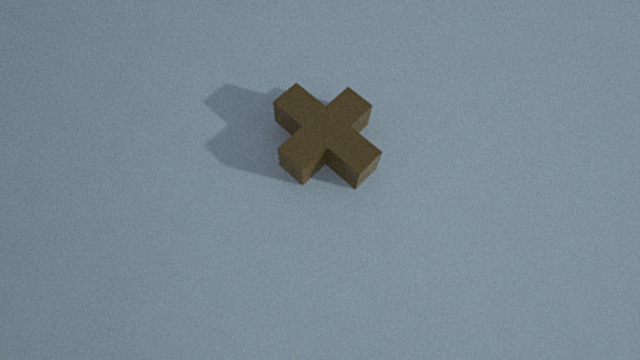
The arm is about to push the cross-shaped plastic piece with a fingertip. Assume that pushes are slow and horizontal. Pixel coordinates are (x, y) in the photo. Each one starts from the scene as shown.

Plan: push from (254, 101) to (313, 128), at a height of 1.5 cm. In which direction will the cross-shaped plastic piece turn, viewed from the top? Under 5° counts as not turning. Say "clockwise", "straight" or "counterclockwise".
straight

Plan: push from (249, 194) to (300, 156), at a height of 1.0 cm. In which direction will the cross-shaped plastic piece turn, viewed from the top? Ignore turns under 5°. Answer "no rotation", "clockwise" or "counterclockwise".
no rotation

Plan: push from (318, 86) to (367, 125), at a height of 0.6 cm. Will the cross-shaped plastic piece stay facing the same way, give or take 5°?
No.

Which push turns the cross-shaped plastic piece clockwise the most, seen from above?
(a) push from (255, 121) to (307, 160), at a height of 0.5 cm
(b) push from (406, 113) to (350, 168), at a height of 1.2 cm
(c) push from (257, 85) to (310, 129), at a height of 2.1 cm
(b)

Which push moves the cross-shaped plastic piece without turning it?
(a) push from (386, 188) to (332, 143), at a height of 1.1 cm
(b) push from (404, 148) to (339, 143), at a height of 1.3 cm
(a)

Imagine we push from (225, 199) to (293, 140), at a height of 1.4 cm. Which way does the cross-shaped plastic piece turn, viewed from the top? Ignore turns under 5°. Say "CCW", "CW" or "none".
CW

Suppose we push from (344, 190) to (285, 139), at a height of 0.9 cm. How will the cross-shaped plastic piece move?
It slides, and turns clockwise by about 45° (seen from above).

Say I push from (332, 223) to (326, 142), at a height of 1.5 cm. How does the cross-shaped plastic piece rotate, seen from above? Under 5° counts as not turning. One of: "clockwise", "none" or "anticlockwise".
none
